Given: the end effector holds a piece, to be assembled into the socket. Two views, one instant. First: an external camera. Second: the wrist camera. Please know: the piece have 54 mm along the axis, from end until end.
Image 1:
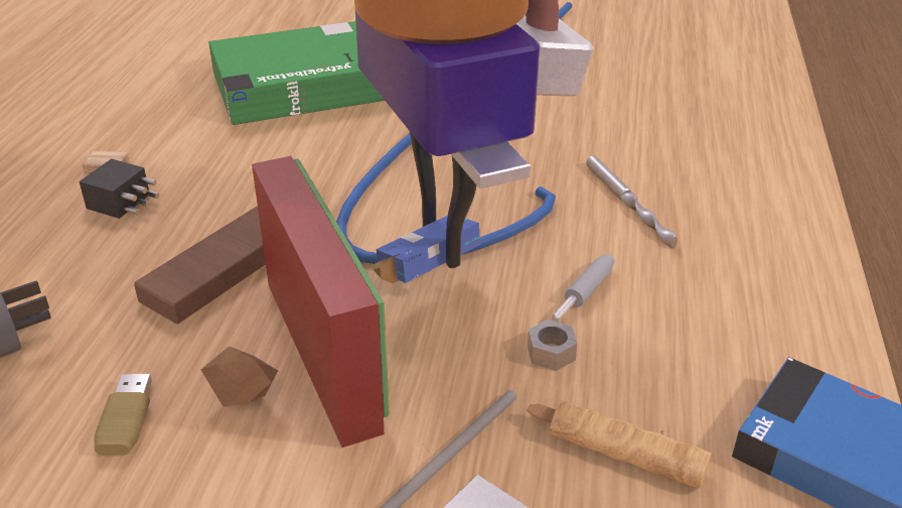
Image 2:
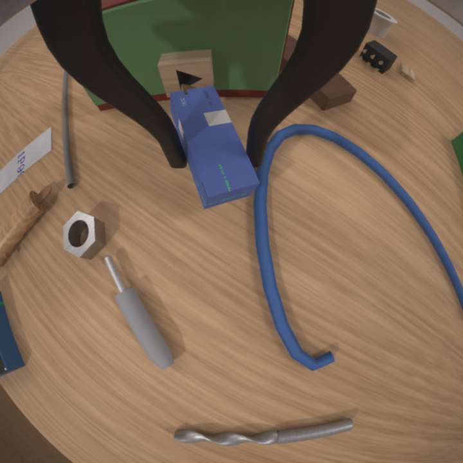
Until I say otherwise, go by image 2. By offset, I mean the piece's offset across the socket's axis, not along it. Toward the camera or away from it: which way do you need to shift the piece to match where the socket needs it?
Away
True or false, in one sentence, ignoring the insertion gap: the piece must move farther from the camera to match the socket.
True, it must move farther from the camera.
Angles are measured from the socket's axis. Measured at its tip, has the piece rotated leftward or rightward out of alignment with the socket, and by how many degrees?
Leftward, 21°
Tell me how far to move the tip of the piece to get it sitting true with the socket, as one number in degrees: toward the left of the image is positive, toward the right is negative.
-21°
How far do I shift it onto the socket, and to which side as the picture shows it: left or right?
0.8 mm to the left
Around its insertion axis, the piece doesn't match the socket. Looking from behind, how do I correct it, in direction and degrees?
Counter-clockwise by 11°
